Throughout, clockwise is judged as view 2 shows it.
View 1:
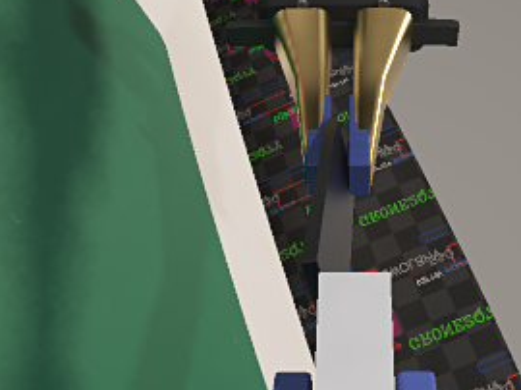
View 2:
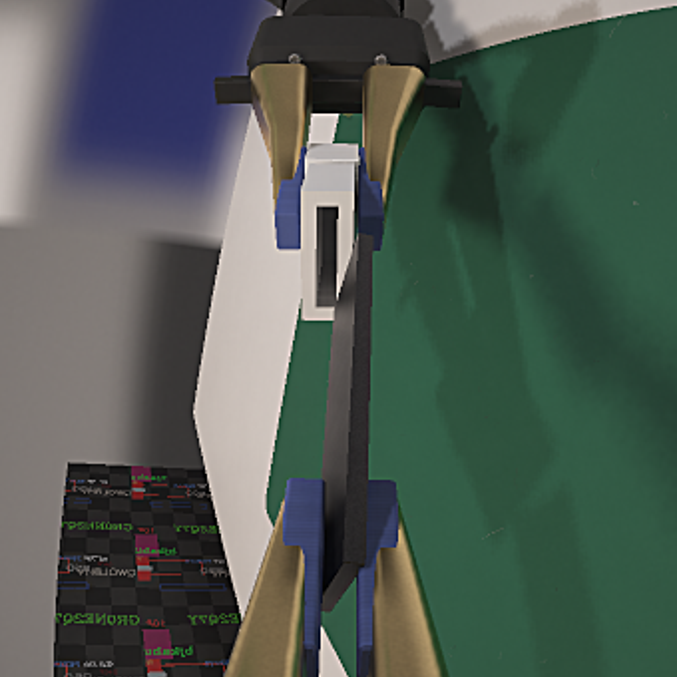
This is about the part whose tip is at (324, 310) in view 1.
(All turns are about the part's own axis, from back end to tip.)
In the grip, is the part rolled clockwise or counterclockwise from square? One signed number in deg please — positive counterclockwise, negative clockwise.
-12.3
